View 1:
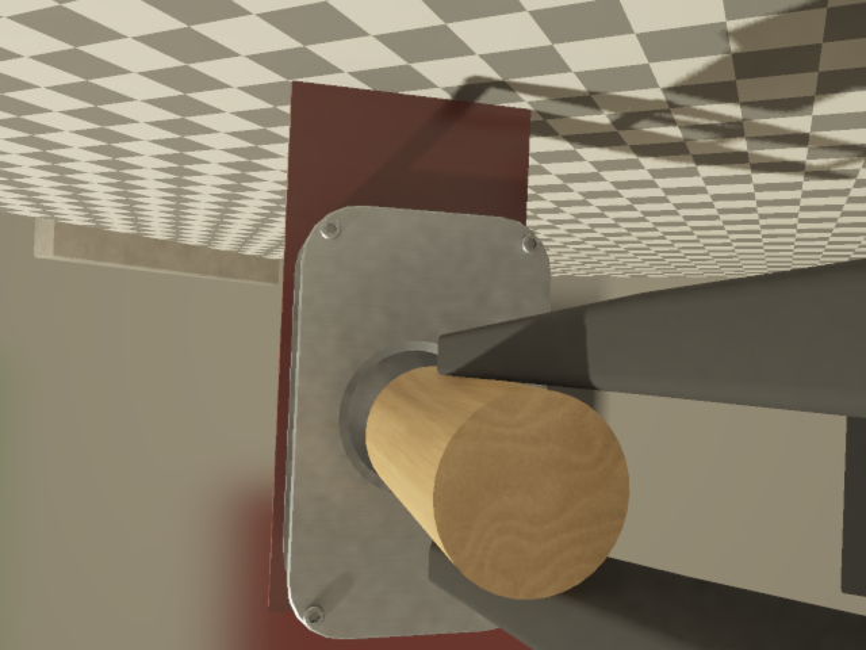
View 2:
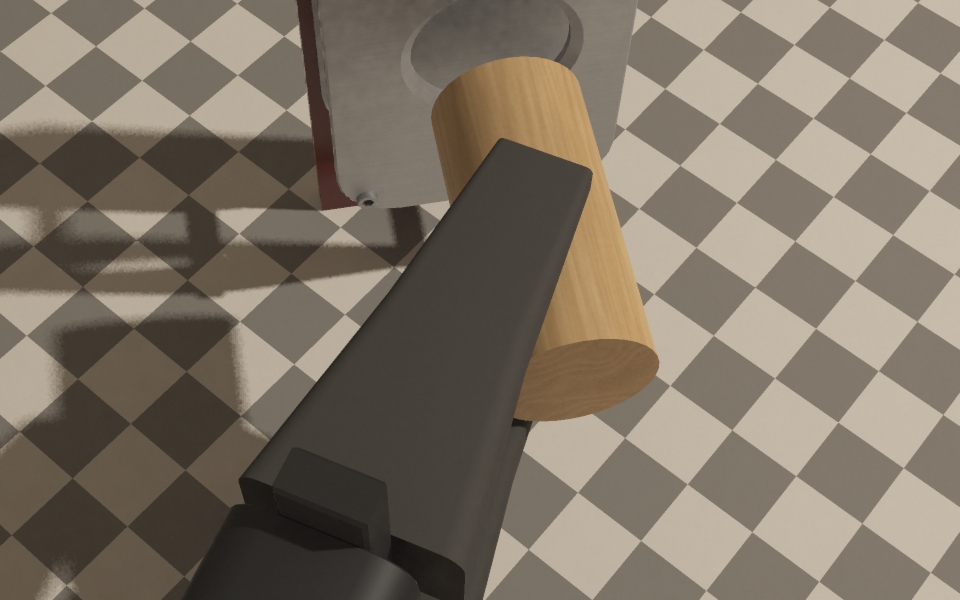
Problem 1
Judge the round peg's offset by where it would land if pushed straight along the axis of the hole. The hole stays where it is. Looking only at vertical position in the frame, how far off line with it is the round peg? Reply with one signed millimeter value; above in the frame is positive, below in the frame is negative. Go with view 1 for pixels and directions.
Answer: -1.3 mm
